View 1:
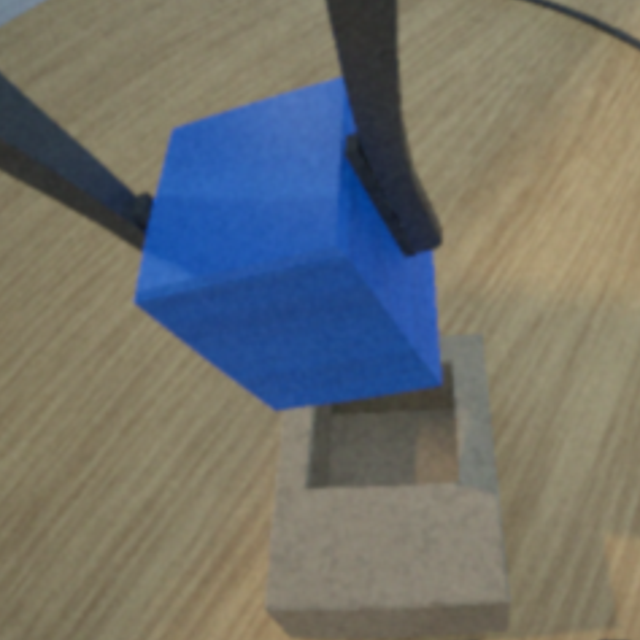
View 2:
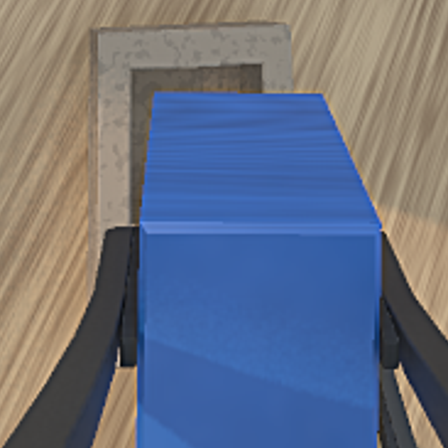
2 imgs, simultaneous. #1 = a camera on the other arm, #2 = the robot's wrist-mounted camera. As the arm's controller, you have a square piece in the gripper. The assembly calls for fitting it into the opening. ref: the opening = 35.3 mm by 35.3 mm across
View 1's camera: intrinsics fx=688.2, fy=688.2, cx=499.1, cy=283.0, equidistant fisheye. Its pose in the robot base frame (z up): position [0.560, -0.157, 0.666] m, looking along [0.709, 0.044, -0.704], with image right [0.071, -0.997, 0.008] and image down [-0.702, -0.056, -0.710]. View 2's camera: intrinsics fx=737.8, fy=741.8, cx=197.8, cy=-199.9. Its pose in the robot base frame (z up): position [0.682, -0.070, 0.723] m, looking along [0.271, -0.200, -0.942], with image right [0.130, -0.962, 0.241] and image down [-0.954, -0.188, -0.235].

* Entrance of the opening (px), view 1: x=383, y=421
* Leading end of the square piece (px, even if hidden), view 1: x=356, y=322
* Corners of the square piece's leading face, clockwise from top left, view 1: x=289, y=270, x=428, y=240, x=437, y=383, x=282, y=407
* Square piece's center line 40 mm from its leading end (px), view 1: x=265, y=210
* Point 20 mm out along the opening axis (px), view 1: x=372, y=371
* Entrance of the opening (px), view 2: x=200, y=140
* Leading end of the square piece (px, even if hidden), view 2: x=236, y=174
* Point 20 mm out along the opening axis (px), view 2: x=221, y=158
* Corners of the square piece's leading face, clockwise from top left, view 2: x=159, y=95, x=316, y=96, x=313, y=254, x=156, y=252
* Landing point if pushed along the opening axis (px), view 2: x=195, y=140
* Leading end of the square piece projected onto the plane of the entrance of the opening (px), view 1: x=378, y=421

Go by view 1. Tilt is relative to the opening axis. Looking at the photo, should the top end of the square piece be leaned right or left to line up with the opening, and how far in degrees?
Right, 16°

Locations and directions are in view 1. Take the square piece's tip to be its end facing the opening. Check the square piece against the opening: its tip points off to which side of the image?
Right

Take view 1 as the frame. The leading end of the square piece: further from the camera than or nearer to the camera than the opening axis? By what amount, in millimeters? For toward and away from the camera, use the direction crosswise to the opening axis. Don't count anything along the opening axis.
Further, 0.4 mm

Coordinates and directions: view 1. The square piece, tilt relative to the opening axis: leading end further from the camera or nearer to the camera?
Further

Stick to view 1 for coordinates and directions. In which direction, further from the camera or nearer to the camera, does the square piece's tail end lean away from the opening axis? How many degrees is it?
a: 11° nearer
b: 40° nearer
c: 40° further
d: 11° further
a

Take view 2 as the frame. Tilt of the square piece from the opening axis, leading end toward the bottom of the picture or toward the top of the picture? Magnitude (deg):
Up, 14°

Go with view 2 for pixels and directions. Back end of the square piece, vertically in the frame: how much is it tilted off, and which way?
14°, down
